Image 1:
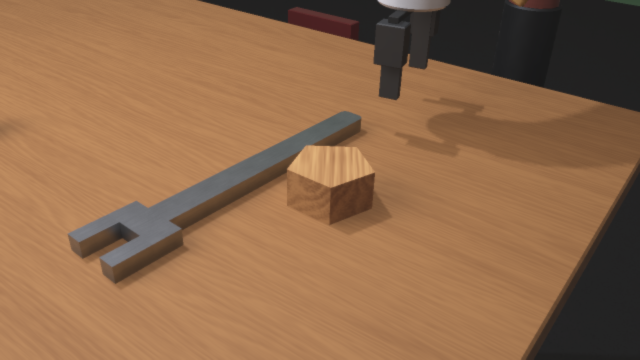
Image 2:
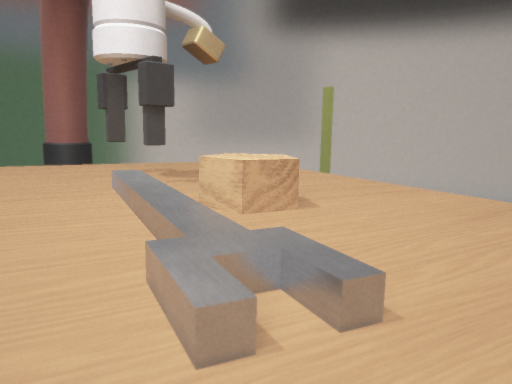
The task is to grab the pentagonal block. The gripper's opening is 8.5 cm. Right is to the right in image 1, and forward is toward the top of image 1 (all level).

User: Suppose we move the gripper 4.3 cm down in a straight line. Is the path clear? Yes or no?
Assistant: No
